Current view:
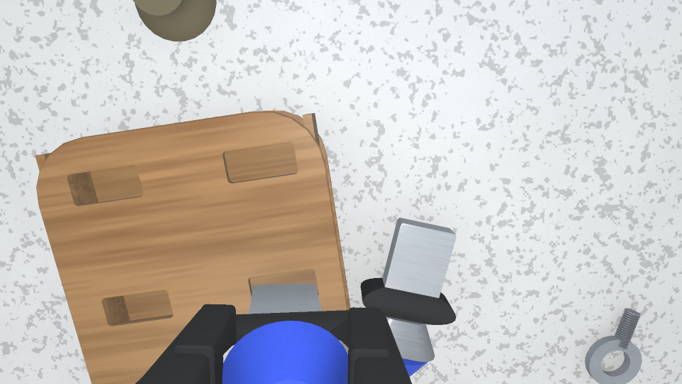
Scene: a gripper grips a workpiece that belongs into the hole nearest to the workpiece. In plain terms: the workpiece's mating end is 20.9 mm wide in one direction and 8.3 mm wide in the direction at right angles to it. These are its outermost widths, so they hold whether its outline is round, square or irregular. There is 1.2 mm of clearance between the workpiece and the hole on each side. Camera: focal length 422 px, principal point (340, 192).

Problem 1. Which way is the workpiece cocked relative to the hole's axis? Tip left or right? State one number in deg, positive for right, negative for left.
-6

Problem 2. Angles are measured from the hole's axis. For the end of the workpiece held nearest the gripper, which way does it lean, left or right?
right
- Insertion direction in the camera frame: [-0.01, -0.20, 0.98]
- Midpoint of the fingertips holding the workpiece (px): (291, 350)
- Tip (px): (284, 295)
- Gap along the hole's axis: 1.6 mm
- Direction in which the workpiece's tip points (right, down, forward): [-0.14, -0.15, 0.98]

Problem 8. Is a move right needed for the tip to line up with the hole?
No

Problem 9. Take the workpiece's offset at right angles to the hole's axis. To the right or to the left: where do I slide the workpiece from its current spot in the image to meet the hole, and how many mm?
To the left, 1.1 mm

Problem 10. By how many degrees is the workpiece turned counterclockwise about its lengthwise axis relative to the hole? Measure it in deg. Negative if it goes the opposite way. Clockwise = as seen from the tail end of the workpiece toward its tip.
-10

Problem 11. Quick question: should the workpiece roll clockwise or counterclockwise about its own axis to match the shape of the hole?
Counterclockwise
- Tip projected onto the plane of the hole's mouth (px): (285, 293)
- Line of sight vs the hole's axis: 25°
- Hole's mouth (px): (283, 287)

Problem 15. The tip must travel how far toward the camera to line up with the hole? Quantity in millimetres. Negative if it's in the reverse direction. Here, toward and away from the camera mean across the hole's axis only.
1.9

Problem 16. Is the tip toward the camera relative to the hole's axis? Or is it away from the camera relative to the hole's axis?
Away

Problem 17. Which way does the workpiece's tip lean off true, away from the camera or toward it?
Away

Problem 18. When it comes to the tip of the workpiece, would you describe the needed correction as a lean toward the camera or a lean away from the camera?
Toward
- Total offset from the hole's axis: 2.2 mm
